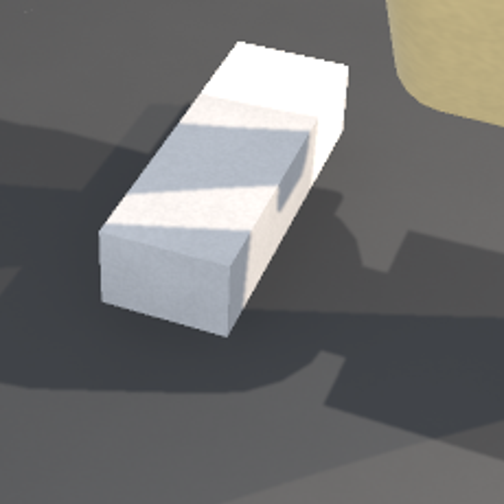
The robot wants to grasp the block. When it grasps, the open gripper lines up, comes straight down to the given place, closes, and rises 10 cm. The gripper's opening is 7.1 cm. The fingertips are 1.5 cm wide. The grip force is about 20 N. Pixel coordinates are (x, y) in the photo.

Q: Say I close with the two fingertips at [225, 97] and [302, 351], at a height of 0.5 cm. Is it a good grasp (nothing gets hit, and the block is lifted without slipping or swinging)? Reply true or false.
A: false
